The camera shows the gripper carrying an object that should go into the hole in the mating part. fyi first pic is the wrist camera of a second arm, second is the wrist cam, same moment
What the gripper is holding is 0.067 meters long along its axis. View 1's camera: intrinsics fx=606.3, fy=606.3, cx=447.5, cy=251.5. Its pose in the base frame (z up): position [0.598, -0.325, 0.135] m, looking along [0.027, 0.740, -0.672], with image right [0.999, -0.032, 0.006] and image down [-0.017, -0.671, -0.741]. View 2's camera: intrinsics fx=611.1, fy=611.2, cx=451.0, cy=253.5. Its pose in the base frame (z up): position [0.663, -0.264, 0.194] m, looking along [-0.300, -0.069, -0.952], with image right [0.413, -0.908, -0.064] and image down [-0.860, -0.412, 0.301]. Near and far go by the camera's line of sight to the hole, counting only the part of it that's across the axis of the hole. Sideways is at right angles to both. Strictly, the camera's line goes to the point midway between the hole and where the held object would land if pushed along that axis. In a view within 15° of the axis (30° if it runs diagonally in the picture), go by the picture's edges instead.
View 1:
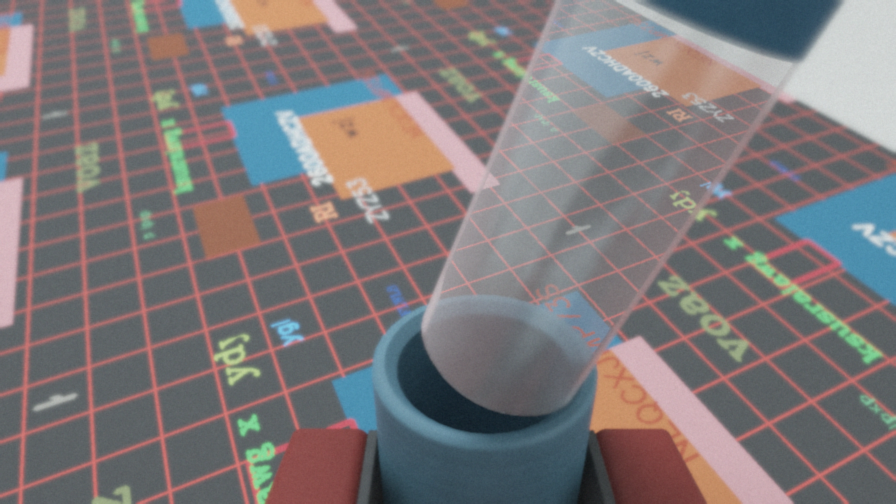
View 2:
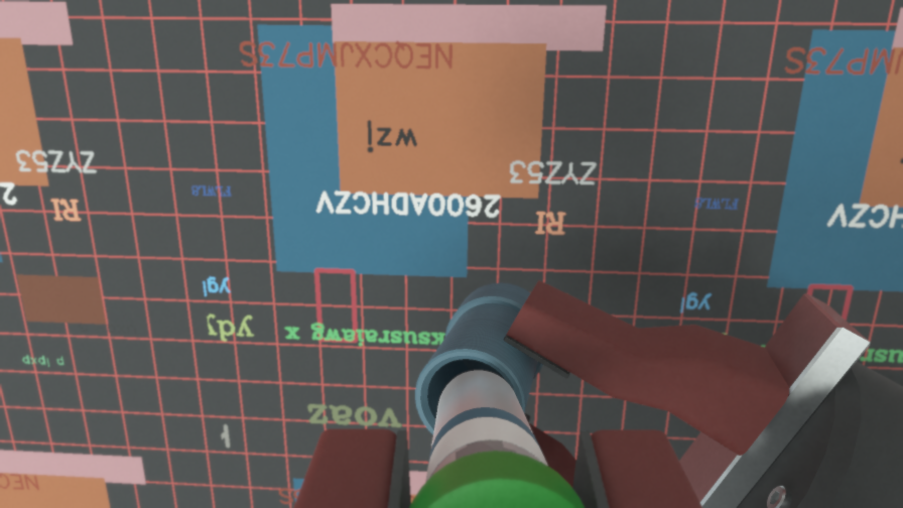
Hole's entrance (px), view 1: (484, 357)
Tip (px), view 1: (497, 353)
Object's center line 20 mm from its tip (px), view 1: (594, 175)
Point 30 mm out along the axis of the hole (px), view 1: (496, 46)
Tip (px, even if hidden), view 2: (478, 409)
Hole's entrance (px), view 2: (468, 402)
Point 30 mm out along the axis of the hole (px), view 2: (427, 491)
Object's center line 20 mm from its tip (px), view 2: (482, 438)
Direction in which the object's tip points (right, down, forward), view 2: [0.01, 0.03, 1.00]
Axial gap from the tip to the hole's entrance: 2 mm
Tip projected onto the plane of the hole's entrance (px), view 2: (480, 404)
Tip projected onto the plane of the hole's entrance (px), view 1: (496, 373)

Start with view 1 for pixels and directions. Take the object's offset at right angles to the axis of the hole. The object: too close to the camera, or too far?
Too close

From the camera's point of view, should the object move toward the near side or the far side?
Toward the far side.

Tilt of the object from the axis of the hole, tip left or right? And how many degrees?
19 degrees left

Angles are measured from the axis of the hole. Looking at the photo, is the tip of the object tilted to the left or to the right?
To the left.

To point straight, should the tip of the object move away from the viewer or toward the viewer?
toward
